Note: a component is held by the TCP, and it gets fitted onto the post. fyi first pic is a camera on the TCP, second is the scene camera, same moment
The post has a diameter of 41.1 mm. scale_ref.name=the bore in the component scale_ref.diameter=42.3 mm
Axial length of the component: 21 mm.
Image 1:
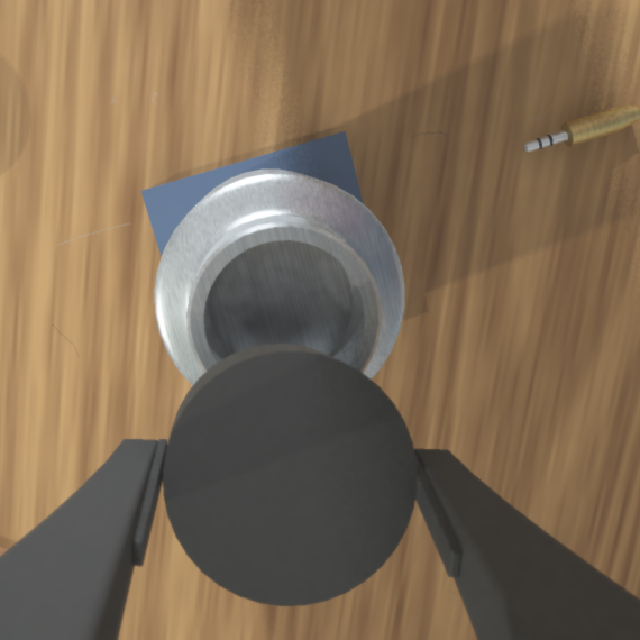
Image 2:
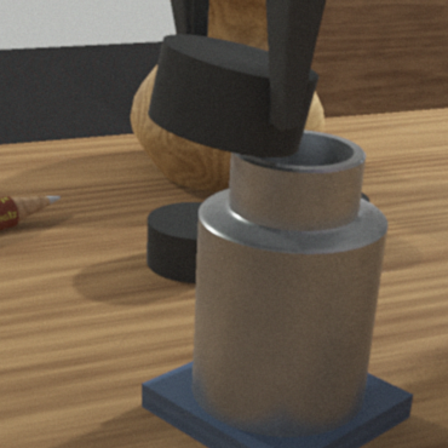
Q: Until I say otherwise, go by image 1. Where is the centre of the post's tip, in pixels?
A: [284, 320]

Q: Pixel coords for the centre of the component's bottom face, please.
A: [278, 453]

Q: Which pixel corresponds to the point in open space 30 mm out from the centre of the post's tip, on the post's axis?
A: [293, 359]

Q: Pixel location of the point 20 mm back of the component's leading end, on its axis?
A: [290, 477]

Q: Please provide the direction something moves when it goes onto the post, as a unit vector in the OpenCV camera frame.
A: [0.01, -0.19, 0.98]

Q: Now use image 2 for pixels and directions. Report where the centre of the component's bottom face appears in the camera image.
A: [223, 130]

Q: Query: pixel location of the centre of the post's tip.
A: [298, 148]

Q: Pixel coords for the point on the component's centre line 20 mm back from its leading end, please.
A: [240, 61]

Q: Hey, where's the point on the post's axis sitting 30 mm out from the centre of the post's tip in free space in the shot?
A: [307, 47]

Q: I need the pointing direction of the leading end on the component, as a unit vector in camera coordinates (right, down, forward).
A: [-0.22, 0.87, 0.45]

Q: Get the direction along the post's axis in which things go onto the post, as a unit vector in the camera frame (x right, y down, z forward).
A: [-0.03, 0.87, 0.50]

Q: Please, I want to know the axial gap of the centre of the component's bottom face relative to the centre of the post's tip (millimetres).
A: 8.0 mm

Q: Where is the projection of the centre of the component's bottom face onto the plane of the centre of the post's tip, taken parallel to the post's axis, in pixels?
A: [222, 157]

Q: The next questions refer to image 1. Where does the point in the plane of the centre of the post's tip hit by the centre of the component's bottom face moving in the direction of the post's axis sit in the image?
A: [277, 438]

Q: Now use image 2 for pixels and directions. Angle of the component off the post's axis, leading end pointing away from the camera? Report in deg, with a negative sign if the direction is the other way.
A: -3

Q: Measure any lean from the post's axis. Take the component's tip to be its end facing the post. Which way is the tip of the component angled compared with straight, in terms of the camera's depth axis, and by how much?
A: Toward the camera, 3°

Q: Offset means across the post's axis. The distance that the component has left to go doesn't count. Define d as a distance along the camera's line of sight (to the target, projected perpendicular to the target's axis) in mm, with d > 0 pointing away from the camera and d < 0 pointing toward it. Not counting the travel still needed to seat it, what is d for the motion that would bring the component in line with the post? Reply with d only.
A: 13.0

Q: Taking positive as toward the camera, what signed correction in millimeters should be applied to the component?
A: -13.0 mm

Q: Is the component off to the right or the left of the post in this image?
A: The left

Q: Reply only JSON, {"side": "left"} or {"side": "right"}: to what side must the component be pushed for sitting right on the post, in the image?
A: {"side": "right"}

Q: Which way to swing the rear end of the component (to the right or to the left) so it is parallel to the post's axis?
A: left

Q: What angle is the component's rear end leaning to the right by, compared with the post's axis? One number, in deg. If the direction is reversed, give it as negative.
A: 11
